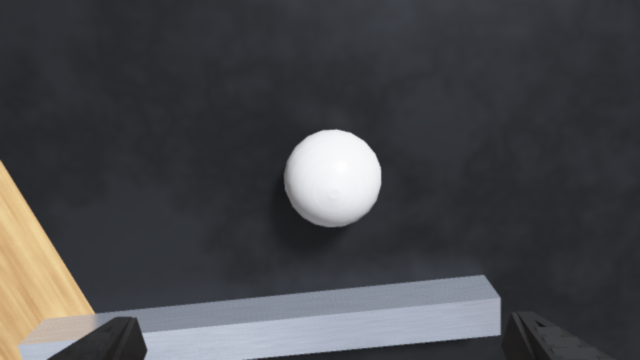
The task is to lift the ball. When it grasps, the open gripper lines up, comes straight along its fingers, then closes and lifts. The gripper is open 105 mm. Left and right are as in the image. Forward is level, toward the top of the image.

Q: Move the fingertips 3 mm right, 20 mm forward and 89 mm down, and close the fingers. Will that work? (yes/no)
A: yes

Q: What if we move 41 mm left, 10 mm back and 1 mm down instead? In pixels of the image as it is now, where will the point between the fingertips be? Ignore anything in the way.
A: (187, 357)

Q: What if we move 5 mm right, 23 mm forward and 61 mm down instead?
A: (334, 190)

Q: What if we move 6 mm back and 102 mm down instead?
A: (322, 220)

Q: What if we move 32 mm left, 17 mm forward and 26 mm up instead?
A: (179, 335)
